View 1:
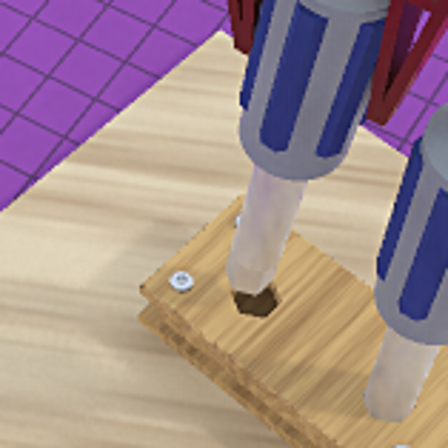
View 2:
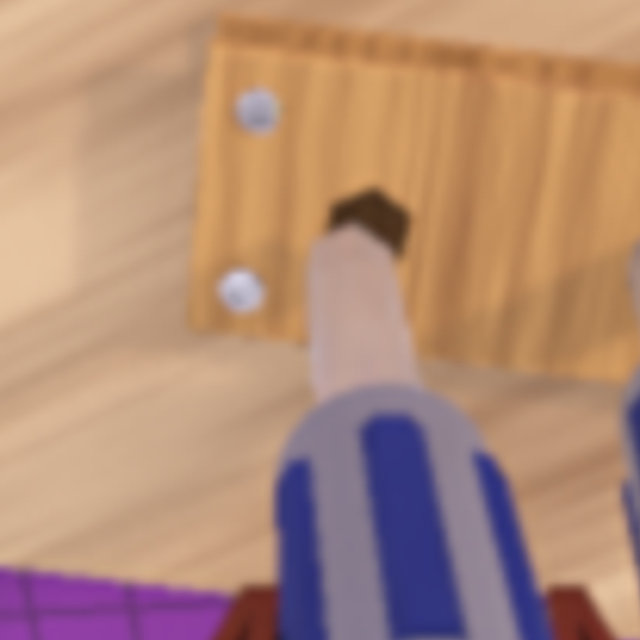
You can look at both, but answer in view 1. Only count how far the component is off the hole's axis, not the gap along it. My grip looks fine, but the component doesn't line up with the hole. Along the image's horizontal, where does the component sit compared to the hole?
To the left of it.
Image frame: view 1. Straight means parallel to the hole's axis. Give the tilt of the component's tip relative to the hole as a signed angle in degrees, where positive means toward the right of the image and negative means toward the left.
-4.3°
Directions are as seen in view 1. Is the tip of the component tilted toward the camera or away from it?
away
